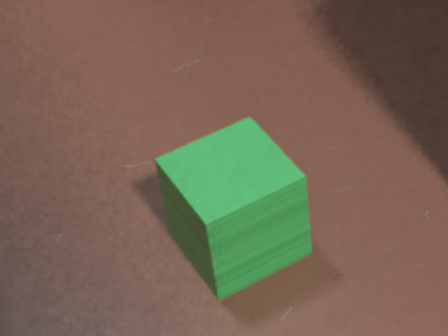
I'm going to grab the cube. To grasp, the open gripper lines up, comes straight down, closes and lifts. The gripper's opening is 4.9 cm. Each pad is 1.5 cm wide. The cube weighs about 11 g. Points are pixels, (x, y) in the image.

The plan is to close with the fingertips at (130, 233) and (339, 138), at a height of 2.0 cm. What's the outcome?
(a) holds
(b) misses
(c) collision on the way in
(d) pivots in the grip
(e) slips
a
